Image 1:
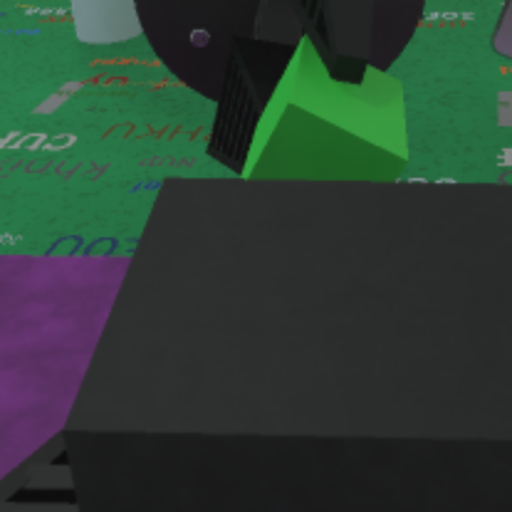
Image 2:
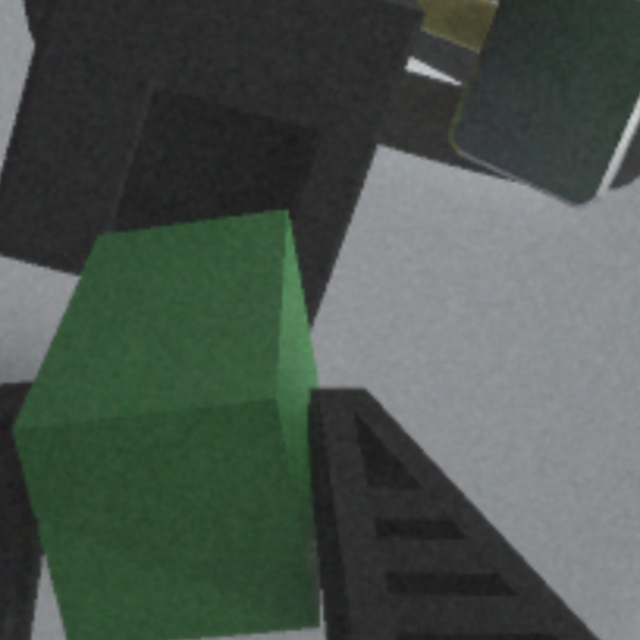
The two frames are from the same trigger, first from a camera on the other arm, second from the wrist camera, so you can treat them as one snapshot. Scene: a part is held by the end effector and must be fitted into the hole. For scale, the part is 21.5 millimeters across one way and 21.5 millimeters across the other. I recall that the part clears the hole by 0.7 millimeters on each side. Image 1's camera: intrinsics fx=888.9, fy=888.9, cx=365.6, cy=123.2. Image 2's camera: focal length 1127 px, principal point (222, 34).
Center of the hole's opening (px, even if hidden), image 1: (324, 303)
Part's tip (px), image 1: (318, 185)
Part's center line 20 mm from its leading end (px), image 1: (325, 135)
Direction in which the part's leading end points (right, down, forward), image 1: [-0.01, 0.39, -0.92]
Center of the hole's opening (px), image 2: (212, 185)
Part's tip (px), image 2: (209, 309)
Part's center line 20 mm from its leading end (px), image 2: (190, 410)
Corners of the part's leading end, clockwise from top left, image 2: (98, 235), (287, 209), (319, 382), (136, 404)
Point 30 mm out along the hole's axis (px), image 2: (214, 293)
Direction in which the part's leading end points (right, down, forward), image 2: [0.08, -0.25, 0.97]
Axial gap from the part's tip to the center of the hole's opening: 29 mm
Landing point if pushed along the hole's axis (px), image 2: (208, 202)
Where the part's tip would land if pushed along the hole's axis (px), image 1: (305, 301)
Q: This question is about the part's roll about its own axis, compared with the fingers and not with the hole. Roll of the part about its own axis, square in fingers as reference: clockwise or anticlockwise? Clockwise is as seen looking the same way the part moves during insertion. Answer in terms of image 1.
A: Anticlockwise
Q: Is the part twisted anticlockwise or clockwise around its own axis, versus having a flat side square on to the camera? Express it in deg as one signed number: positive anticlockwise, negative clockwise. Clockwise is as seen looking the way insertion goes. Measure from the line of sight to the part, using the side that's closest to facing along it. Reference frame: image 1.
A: 20
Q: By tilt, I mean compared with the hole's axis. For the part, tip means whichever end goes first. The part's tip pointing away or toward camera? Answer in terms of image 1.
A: toward
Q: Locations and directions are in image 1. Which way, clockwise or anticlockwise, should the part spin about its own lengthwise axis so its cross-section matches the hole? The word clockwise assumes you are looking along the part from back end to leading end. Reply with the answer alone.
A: Clockwise
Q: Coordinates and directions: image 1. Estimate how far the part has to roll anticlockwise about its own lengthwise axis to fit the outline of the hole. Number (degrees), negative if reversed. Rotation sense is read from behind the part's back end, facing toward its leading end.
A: -27
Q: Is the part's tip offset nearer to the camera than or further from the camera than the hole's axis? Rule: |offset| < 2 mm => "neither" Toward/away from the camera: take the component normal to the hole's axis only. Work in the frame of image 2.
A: Further
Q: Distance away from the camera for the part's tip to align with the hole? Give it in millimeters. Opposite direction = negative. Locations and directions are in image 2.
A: -2
